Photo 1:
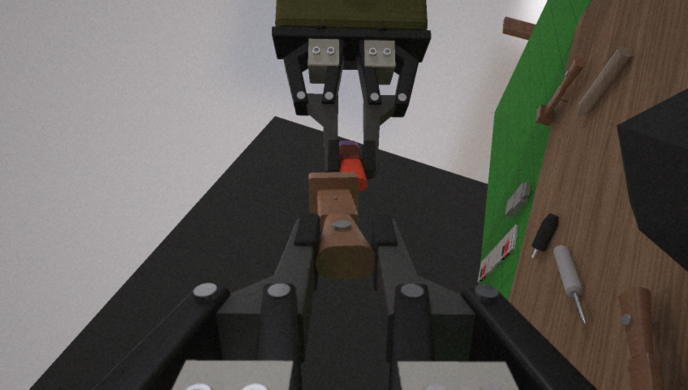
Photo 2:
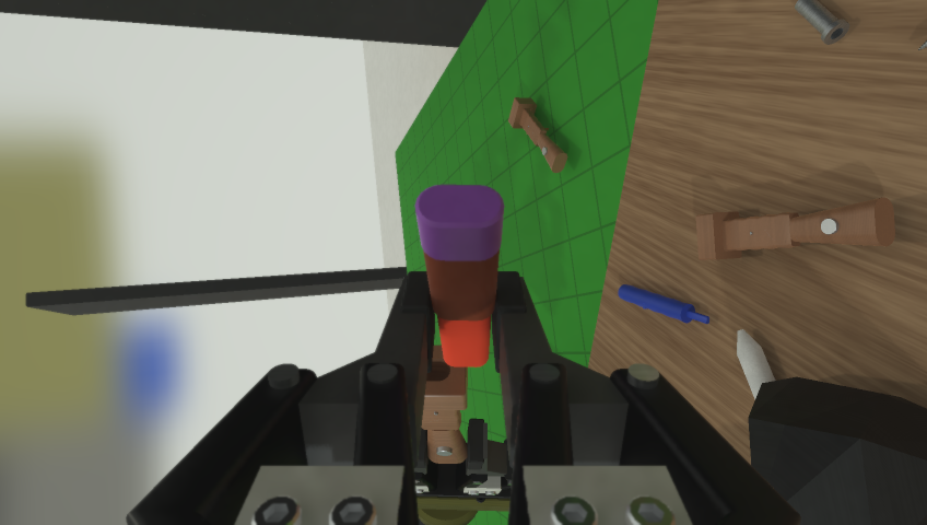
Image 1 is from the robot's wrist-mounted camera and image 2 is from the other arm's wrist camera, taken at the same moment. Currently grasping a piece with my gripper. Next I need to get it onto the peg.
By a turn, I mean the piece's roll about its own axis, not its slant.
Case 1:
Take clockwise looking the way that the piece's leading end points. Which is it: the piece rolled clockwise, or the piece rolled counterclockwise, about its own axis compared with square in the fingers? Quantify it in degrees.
0°

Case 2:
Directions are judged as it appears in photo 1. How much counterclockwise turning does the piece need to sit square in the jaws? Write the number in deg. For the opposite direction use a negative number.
0

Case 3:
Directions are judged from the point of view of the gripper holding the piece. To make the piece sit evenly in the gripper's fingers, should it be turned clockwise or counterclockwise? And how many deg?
0°

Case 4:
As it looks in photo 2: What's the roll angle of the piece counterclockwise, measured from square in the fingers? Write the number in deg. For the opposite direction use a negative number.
0
